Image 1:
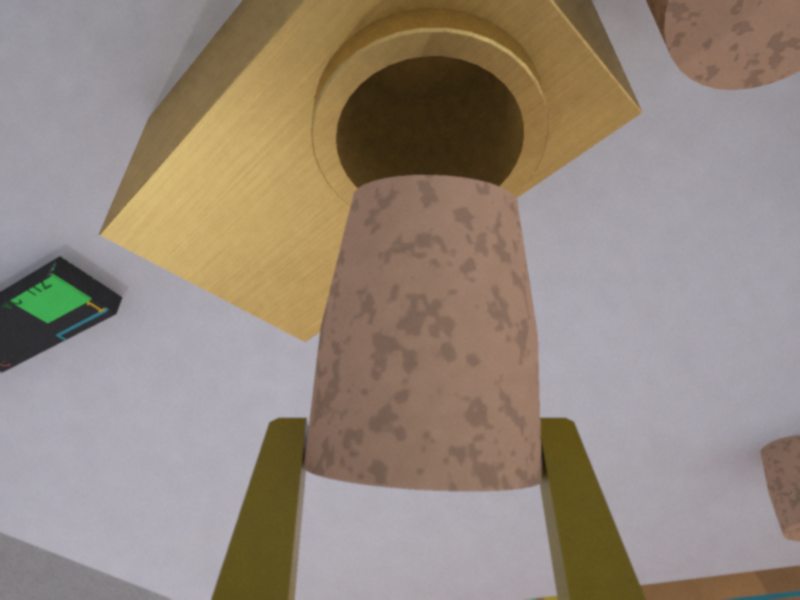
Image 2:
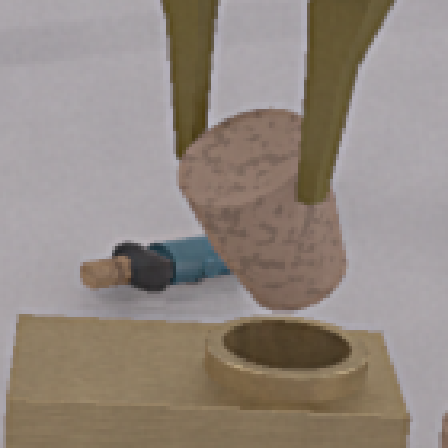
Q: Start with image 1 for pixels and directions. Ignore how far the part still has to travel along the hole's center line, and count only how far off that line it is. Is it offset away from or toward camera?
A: Toward
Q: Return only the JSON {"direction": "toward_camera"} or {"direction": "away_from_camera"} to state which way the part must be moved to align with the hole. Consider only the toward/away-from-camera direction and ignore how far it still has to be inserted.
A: {"direction": "away_from_camera"}
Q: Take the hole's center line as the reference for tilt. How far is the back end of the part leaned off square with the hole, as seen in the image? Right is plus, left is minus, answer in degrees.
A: -6°
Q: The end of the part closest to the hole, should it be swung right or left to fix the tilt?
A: It should be swung left.
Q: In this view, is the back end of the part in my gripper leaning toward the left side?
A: Yes
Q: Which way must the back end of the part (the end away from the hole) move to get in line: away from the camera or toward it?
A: Toward it
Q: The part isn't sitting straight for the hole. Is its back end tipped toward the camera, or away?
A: Away
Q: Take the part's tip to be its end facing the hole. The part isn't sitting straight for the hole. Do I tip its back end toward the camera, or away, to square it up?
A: Toward
